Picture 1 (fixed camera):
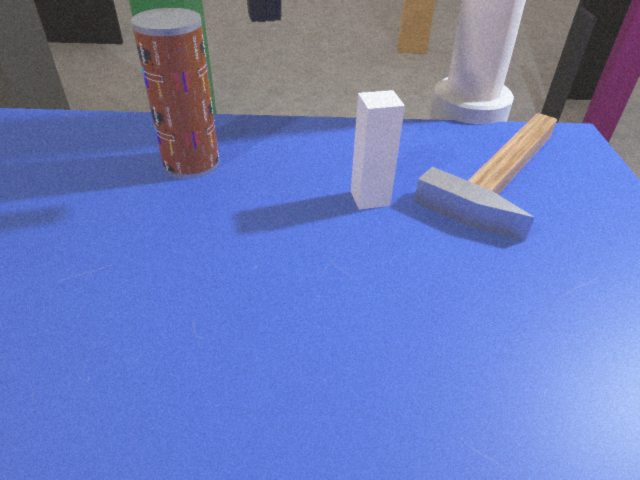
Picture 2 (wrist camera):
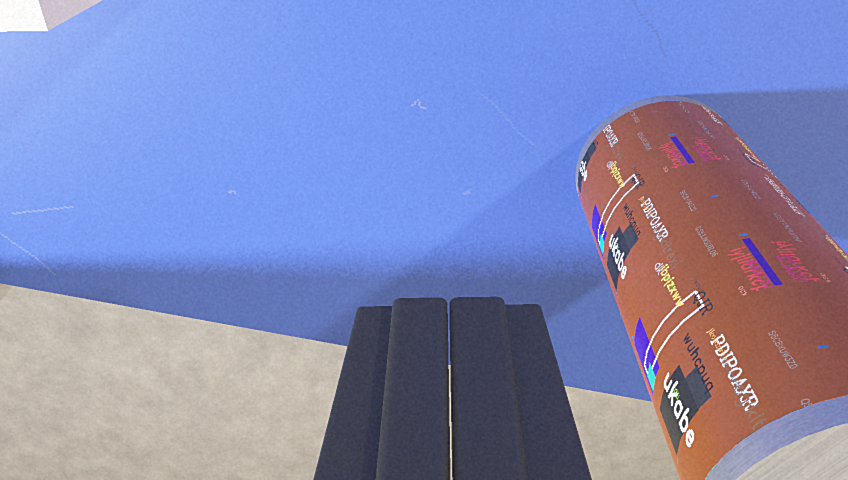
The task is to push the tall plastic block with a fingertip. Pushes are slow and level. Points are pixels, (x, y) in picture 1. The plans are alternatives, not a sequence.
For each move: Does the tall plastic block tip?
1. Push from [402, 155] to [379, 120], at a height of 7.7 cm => Yes
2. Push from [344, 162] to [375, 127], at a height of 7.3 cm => Yes
